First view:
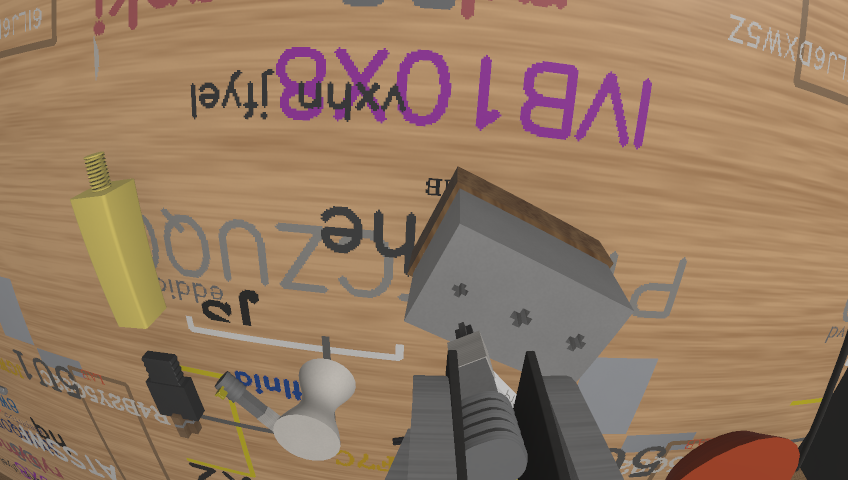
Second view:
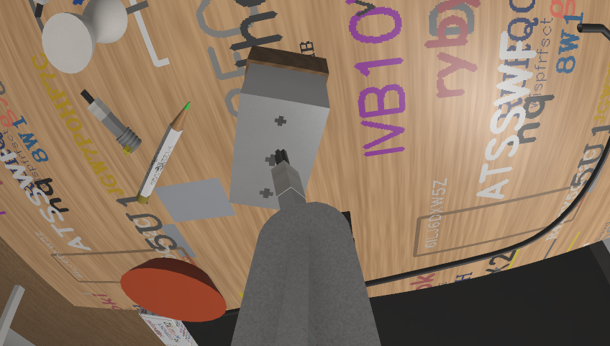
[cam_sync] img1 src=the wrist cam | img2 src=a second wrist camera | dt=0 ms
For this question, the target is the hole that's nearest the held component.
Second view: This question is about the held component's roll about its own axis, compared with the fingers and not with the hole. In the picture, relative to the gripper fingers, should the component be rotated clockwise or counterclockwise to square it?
It should be rotated clockwise.
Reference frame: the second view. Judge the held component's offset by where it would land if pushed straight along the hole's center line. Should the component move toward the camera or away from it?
toward
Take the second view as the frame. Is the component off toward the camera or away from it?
away
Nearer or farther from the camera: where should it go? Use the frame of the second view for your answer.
nearer
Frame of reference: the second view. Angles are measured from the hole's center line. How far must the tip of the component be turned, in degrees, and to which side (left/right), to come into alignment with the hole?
11 degrees, right
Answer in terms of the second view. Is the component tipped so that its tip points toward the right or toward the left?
Its tip points toward the left.
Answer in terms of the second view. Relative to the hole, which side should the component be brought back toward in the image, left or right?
Left
